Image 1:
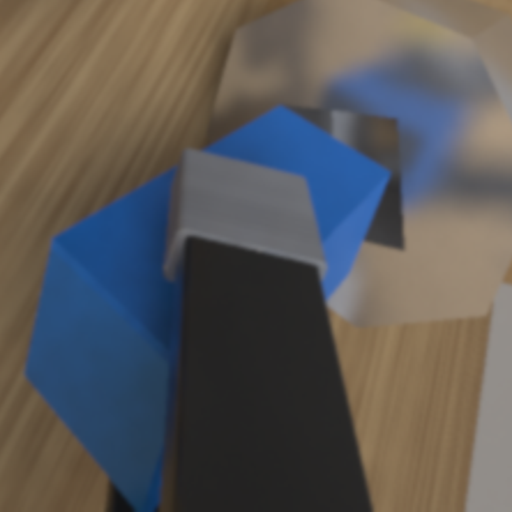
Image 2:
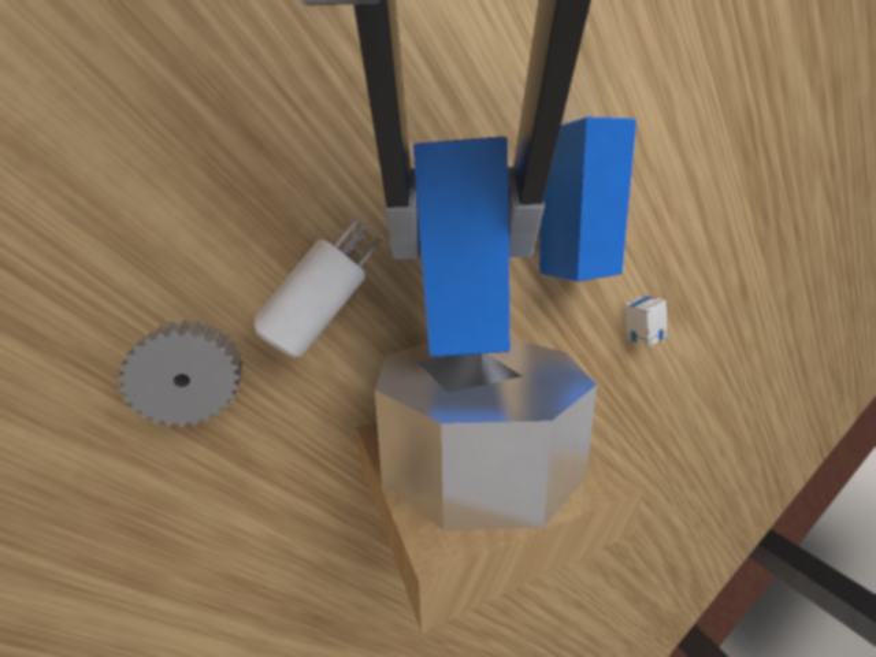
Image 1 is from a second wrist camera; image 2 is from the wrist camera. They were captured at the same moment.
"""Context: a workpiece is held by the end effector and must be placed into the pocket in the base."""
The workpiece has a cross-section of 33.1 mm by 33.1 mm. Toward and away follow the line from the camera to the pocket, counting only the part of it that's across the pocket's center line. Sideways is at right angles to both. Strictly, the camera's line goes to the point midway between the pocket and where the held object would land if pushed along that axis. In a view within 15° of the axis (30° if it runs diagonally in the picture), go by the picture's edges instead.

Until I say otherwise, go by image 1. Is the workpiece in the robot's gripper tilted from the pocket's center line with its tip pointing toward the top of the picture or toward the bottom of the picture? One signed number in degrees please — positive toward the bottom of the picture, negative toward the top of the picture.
-1
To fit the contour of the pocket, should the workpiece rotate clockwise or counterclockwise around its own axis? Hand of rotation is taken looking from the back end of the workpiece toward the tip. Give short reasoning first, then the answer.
Across its tip, its midline runs from (268, 154) to (367, 221)
Matched to the pocket, that would run from (266, 175) to (370, 198)
So it's rolled about 24° clockwise
Answer: Counterclockwise
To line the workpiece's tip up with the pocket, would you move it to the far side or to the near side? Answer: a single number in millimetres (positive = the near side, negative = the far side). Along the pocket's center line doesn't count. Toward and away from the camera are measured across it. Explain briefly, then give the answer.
Image 1: tip at (315, 186), pocket at (338, 173)
Image 2: tip at (467, 342), pocket at (467, 368)
Let g be the gap along the axis, d the offset away from image 1's camera, and s the offset downward in image 1
s ≈ -1.1 mm
In image 1 it looks 7.0 mm out along the axis: 0.54 g + 0.84 d = 7.0
In image 2 it looks 12.0 mm out along the axis: 0.92 g + 0.14 d - 0.37 s = 12.0
Solving: g = 12.6 mm, d = 0.3 mm
Answer: 0.3
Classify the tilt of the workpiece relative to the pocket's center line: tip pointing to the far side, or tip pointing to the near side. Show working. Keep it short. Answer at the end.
Tip at (315, 186)
50 mm back along its center line: (204, 281)
If it were straight, that would be at (207, 272)
The difference has a component of 7.8 px to the far side
At about 3.46 px/mm, that's 7.8 / 3.46 = 2.3 mm
Its back end leans asin(2.3 / 50) = 3° that way, so its tip points to the near side
Answer: Near side
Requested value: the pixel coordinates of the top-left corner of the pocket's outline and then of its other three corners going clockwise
(279, 103), (397, 118), (405, 251), (286, 222)
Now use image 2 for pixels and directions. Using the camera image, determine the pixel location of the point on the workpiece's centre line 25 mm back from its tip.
(465, 287)
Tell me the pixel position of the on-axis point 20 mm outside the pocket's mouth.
(467, 327)
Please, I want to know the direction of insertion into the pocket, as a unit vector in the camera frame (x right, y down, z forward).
[0.02, 0.96, 0.29]
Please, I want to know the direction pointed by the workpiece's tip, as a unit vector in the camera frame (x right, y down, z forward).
[0.07, 0.95, 0.29]
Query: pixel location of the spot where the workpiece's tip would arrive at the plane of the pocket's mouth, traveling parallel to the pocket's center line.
(467, 367)
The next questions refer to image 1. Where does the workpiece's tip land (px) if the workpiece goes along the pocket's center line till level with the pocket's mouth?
(335, 170)
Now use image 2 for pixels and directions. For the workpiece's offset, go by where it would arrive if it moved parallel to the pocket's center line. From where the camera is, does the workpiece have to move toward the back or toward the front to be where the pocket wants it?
front
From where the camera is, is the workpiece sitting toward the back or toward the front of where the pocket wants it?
back
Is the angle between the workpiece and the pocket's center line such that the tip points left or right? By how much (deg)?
3° right
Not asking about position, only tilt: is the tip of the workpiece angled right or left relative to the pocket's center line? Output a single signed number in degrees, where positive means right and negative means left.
3
